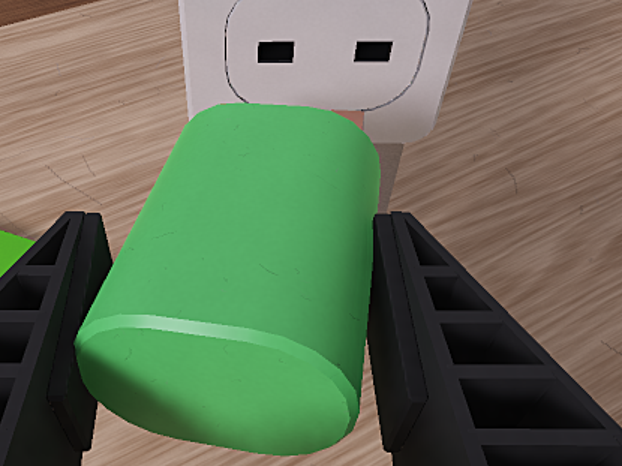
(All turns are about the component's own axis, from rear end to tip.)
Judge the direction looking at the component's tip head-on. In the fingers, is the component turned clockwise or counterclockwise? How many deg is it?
4° clockwise

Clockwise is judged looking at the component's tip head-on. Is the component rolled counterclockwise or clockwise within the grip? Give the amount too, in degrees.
4° clockwise

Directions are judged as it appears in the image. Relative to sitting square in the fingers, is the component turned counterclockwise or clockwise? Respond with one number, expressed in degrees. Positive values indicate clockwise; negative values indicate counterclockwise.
-4
